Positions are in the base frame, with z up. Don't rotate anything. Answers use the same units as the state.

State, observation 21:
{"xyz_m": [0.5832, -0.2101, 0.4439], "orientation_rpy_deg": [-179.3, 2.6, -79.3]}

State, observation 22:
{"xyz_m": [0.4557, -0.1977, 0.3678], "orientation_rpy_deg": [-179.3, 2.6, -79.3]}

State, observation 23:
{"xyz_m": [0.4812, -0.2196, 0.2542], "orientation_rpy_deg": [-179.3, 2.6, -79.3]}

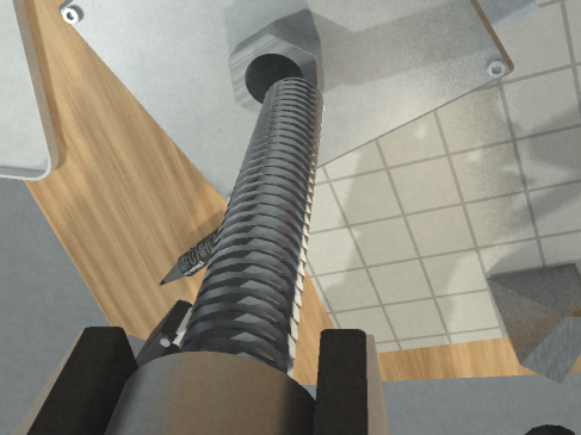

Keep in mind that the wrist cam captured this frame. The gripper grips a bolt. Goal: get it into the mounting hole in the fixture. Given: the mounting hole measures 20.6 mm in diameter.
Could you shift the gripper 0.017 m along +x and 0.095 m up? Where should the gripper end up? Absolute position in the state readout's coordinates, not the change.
[0.4982, -0.2196, 0.3492]

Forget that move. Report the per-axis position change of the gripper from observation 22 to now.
[0.0255, -0.0219, -0.1136]
